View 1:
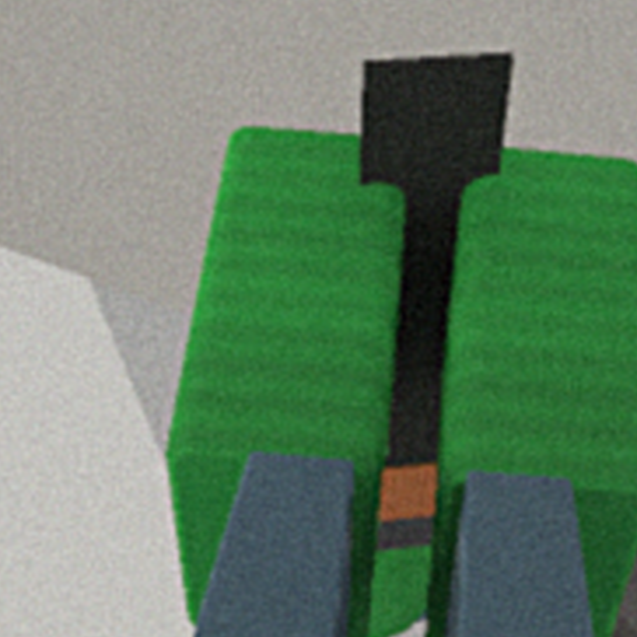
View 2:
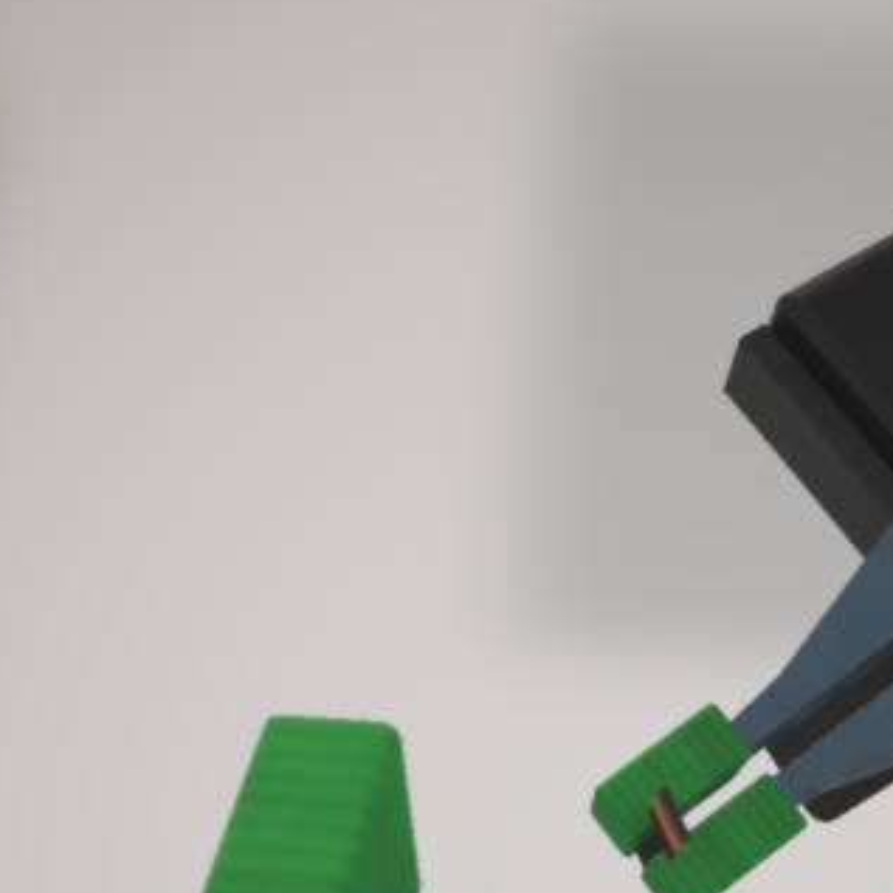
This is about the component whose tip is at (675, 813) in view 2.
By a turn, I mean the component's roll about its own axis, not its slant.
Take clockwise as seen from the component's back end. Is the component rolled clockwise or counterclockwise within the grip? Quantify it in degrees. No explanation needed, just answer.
Counterclockwise, 13°
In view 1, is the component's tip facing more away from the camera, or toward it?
Away
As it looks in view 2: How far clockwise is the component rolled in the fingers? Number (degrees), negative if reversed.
+13
